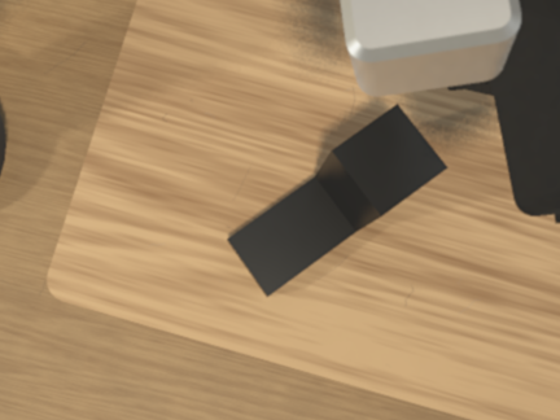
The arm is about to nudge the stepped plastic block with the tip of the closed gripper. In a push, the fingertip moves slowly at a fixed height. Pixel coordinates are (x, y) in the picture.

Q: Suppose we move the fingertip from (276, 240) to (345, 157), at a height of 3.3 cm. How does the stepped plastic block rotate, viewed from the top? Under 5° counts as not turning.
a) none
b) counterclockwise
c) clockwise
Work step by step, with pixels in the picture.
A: In the picture, it goes mostly up.
The center of mass is at (356, 187).
The push's line passes left of the center of mass.
Pushing up, left of the center of mass, turns it clockwise.
Answer: c
